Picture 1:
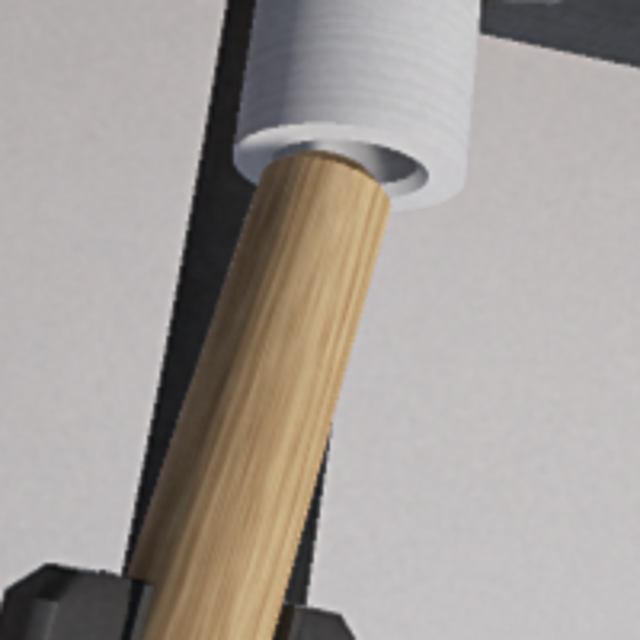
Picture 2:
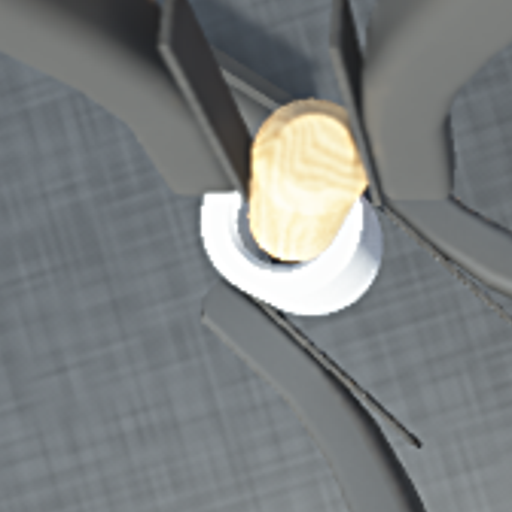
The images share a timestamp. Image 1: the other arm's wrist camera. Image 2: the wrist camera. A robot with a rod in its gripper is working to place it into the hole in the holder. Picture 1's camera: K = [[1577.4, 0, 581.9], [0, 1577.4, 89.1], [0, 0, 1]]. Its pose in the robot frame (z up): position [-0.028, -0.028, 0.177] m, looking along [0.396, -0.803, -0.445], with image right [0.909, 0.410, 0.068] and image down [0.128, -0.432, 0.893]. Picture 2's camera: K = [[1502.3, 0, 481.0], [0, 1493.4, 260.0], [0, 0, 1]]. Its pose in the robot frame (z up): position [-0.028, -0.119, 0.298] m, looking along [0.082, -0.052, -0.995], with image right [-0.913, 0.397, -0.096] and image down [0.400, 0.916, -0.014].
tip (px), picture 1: (332, 173)
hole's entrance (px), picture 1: (349, 170)
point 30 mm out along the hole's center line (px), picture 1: (305, 547)
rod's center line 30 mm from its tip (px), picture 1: (221, 534)
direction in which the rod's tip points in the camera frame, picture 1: [0.17, -0.82, 0.55]
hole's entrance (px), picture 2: (281, 218)
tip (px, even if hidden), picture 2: (295, 217)
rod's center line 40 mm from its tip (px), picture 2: (312, 159)
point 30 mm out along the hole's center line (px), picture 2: (230, 174)
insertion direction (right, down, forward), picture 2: [0.04, 0.12, 0.99]
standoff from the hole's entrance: 1 mm
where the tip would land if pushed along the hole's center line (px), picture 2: (296, 218)
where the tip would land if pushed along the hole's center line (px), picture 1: (333, 163)

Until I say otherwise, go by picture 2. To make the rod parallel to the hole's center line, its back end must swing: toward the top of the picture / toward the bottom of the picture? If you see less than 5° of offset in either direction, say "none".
none

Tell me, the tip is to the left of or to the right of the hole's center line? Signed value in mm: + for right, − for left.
2

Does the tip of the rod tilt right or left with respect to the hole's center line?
left

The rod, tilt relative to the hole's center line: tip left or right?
left
